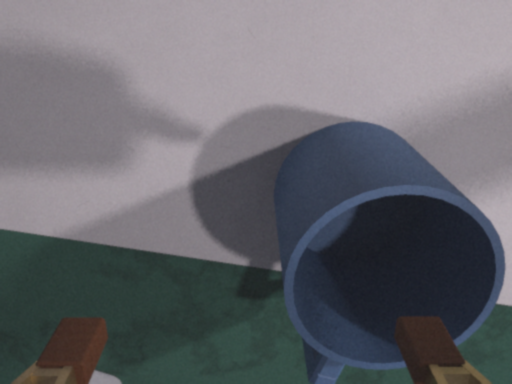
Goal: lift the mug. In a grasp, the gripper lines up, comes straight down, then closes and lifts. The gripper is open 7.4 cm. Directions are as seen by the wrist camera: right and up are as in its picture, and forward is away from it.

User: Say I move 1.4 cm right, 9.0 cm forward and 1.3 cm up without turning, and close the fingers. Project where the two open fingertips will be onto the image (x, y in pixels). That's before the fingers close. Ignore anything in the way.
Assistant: [202, 239] and [363, 238]

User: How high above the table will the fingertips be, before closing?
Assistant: 5.2 cm

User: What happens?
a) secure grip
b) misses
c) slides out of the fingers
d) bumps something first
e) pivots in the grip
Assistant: a

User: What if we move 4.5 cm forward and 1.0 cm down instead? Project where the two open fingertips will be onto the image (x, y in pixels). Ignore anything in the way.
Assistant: [149, 316] and [355, 315]
